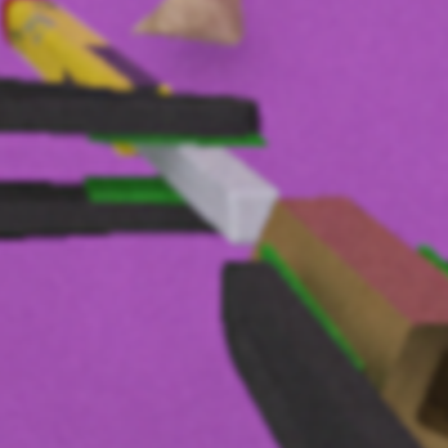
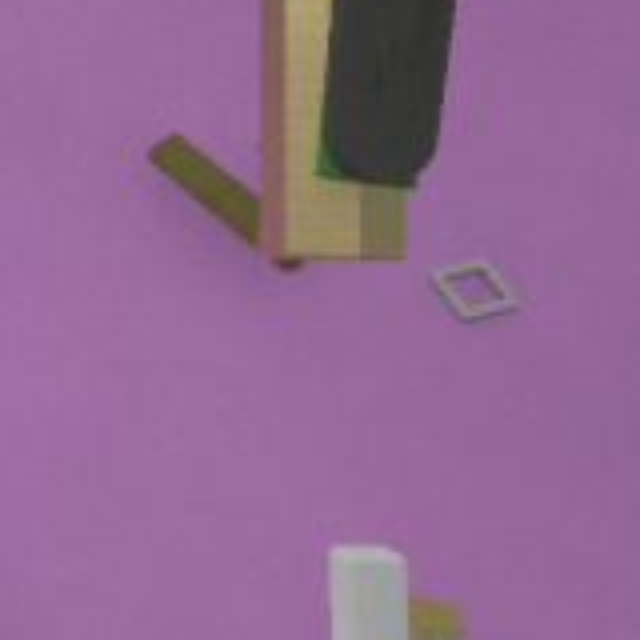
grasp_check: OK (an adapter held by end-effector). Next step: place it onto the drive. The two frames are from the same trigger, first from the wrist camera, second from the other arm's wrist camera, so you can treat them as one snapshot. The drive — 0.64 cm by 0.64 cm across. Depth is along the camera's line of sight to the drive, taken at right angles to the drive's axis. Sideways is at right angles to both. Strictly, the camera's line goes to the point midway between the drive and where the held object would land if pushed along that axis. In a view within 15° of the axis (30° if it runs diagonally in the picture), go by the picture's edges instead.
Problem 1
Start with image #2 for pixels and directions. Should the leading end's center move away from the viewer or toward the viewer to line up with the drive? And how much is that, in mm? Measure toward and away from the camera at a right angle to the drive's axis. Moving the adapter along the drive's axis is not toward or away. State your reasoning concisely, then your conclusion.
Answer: Image #2: leading end at [330, 259], drive at [366, 549]
Image #1: leading end at [315, 259], drive at [256, 218]
Let g be the gap along the axis, d the offset away from image #2's camera, and s the offset to the right in image #2
s ≈ -2.6 mm
In image #2 it looks 30.5 mm out along the axis: 0.98 g + 0.17 d = 30.5
In image #1 it looks 6.7 mm out along the axis: 0.38 g + 0.87 d + 0.32 s = 6.7
Solving: g = 32.0 mm, d = -5.3 mm
Answer: 5.3 mm away

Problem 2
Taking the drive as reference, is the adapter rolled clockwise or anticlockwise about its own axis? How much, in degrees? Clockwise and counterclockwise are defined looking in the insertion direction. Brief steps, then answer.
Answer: Across its leading end, its midline runs from [263, 256] to [400, 261]
Matched to the drive, that would run from [265, 256] to [395, 261]
So it's rolled about 27° clockwise
Answer: 27° clockwise

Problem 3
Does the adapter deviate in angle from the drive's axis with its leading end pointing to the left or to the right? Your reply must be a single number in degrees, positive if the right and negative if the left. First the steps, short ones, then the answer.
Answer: Leading end at [330, 259]
10 mm back along its center line: [330, 168]
If it were straight, that would be at [327, 167]
The difference has a component of 3.5 px to the right
At about 9.64 px/mm, that's 3.5 / 9.64 = 0.4 mm
Its back end leans asin(0.4 / 10) = 2° that way, so its leading end points to the left
Answer: -2

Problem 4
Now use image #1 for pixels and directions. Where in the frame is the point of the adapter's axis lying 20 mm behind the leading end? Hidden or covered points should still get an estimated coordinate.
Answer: [391, 332]

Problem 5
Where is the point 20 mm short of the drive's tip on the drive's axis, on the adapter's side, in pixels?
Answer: [313, 267]

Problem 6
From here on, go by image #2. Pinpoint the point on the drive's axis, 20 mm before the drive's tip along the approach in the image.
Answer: [359, 365]

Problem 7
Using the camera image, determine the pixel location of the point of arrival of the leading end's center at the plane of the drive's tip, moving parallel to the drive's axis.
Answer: [341, 556]

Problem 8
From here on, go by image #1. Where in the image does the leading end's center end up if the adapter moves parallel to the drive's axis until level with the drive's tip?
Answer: [225, 183]
